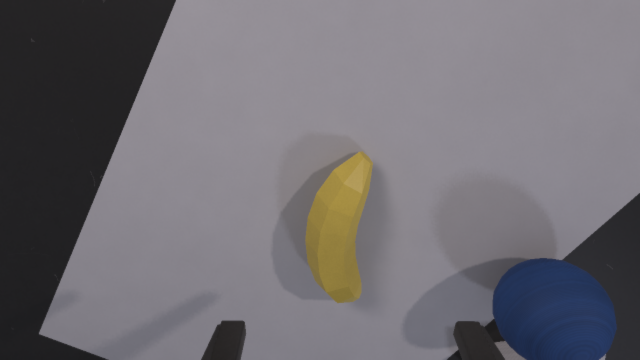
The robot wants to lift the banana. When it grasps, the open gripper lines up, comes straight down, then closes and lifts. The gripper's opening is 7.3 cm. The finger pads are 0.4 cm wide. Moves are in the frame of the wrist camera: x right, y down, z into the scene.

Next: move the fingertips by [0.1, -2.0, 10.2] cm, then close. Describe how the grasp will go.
It's held firmly, and lifts cleanly.

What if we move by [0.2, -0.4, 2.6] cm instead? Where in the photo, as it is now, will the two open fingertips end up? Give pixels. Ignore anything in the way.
[262, 293] and [436, 293]

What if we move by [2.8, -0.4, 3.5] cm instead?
[324, 288] and [489, 288]

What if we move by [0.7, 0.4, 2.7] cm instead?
[274, 311] and [448, 312]
